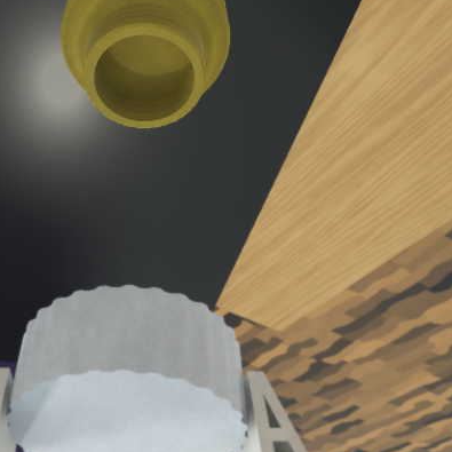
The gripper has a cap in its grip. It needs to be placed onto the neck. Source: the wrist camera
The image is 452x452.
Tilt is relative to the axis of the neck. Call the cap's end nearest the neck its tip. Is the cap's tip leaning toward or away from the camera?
It's leaning away from the camera.
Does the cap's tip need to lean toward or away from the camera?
It needs to lean toward the camera.
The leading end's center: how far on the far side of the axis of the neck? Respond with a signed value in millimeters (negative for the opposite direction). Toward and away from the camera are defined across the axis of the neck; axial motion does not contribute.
11.0
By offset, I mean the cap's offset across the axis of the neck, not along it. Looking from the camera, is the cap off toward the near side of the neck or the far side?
Far side
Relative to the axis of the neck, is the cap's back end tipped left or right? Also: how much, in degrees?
left, 1°
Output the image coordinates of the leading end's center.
[130, 353]
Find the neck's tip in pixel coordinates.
[144, 80]
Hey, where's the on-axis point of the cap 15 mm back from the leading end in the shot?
[126, 426]
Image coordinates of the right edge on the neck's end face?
[203, 82]
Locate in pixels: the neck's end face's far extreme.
[142, 127]
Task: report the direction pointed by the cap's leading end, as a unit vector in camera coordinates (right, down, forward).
[0.05, -0.67, 0.74]
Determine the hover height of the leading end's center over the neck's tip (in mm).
80.9 mm
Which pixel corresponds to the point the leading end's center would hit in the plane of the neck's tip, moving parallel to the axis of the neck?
[139, 111]
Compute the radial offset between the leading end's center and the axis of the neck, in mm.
11.0 mm
